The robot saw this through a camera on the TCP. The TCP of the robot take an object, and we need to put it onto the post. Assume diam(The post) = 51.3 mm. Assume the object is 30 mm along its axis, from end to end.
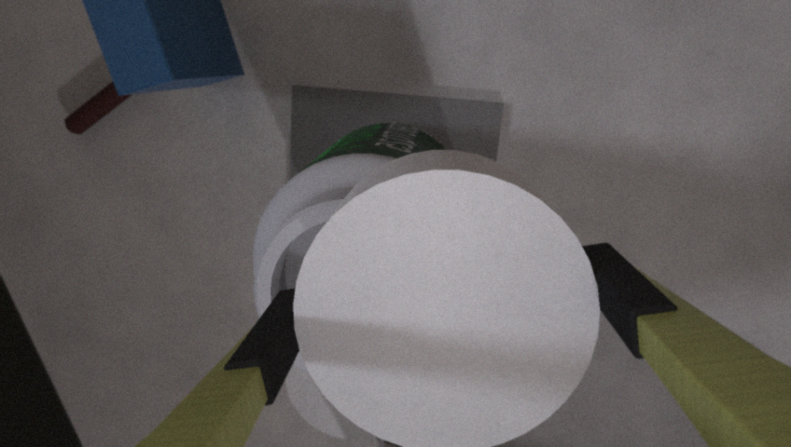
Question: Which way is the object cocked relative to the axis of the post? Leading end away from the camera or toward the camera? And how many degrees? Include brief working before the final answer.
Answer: Leading end at [441, 268]
20 mm back along its center line: [442, 300]
If it were straight, that would be at [442, 303]
The difference has a component of 3.0 px toward the camera
At about 4.5 px/mm, that's 3.0 / 4.5 = 0.7 mm
Its back end leans asin(0.7 / 20) = 2° that way, so its leading end points away from the camera
Answer: away, 2°
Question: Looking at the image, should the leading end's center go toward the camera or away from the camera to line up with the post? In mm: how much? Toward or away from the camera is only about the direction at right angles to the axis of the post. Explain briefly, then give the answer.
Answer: Leading end at [441, 268], post at [352, 298]
Gap along the axis ≈ 2.7 mm
Pushed straight on, it lands at [441, 265]
Its miss has a component of 49.7 px toward the camera
Scale that way ≈ 3.74 px/mm
Offset = 49.7 / 3.74 = 13.3 mm
Answer: away, 13.3 mm
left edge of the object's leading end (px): [324, 247]
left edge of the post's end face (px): [257, 280]
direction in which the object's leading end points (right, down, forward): [0.07, -0.25, 0.97]
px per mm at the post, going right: 4.0
